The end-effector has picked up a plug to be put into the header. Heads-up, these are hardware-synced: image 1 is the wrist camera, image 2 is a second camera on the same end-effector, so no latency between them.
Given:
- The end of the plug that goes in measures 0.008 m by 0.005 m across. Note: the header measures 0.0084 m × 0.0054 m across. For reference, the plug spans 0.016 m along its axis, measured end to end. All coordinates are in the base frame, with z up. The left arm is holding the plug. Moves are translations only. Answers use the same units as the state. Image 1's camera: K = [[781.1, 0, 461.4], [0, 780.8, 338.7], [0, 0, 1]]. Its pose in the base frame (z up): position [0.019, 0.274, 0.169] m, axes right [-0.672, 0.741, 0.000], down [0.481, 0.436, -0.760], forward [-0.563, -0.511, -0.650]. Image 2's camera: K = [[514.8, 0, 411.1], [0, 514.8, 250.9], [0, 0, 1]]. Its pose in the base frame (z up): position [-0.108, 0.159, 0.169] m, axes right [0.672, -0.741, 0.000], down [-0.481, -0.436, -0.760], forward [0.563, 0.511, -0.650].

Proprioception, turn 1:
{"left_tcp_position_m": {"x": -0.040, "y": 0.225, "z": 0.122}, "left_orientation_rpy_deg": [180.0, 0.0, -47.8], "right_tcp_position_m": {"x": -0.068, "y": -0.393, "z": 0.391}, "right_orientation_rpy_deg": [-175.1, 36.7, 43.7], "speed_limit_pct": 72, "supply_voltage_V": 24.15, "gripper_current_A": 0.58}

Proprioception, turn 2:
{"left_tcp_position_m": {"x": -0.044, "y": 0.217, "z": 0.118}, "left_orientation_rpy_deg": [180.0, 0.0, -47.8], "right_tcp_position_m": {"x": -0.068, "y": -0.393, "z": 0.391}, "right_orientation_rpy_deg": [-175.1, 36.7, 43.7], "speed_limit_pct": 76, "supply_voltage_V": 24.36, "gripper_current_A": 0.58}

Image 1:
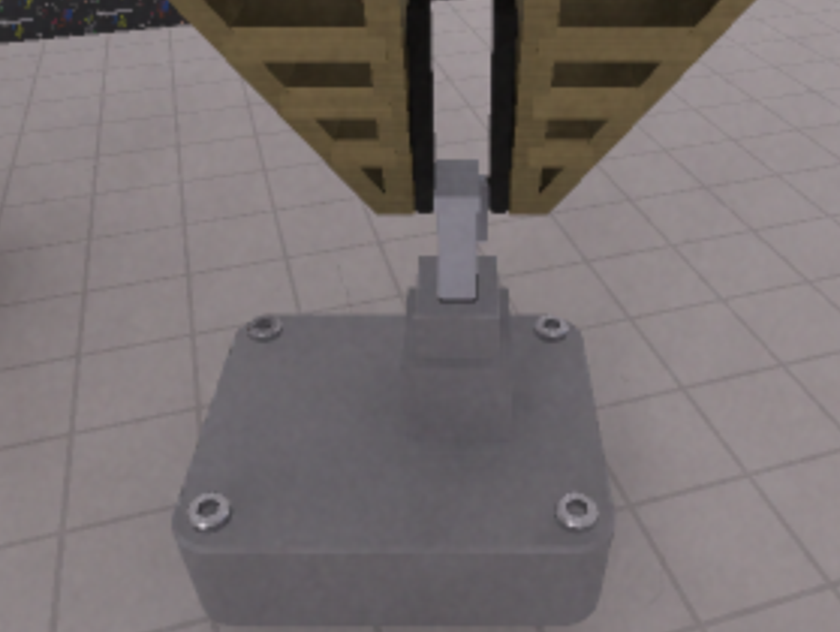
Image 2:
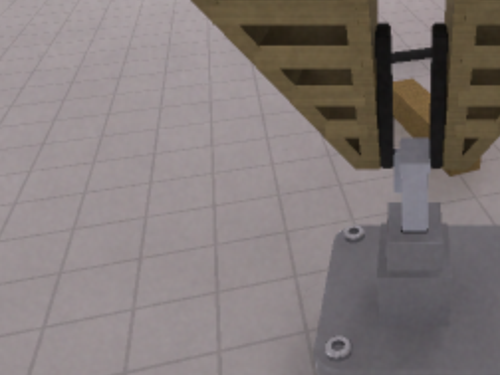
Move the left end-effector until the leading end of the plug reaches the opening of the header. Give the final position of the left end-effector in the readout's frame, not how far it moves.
{"x": -0.044, "y": 0.217, "z": 0.118}

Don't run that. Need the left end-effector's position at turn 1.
{"x": -0.040, "y": 0.225, "z": 0.122}

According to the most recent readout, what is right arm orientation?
[-175.1, 36.7, 43.7]
